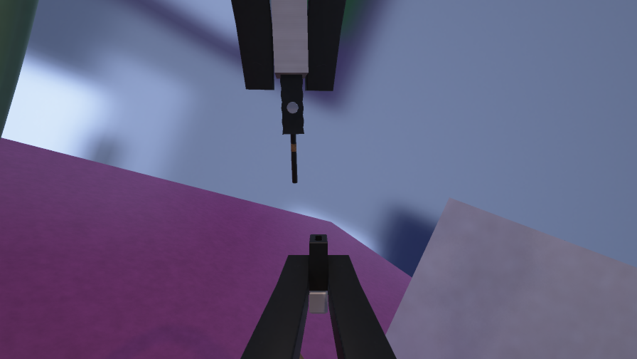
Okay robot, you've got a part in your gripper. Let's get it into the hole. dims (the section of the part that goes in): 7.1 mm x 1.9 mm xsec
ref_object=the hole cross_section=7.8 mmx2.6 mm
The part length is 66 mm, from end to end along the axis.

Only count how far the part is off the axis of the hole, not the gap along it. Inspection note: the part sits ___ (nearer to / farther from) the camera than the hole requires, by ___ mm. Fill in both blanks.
Nearer to, 5.0 mm

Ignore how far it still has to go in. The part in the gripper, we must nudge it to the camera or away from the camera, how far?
Away from the camera, 5.0 mm.

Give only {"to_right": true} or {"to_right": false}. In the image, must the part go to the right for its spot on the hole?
{"to_right": true}

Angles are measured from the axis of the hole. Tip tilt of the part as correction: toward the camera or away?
As correction, the tip should be tilted 11° toward the camera.
